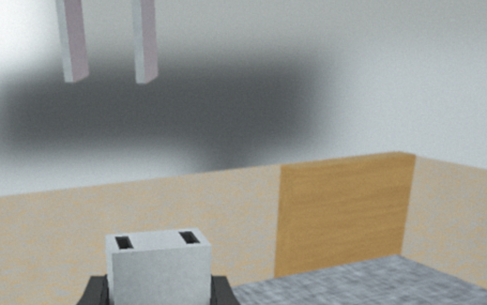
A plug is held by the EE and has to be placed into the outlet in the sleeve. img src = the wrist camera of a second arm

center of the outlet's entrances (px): (156, 239)
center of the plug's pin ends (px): (111, 81)
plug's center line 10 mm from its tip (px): (106, 14)
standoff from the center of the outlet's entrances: 28.5 mm
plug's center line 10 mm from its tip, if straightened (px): (108, 13)
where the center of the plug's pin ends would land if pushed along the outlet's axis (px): (119, 243)
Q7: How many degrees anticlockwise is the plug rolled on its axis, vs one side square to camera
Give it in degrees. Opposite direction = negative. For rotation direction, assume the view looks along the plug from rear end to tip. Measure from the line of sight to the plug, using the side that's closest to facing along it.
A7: -24
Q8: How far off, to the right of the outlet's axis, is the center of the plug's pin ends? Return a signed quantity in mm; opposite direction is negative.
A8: -7.1
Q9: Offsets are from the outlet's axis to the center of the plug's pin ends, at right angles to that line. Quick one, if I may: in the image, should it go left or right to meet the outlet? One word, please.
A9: right
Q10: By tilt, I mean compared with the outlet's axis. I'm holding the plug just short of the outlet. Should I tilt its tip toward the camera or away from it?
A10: Toward the camera.
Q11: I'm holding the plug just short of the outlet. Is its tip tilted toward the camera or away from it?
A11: Away from the camera.
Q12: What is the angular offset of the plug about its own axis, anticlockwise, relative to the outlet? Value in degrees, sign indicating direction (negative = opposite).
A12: -30
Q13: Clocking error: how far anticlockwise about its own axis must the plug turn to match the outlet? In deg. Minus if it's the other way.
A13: 30
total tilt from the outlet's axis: 5°
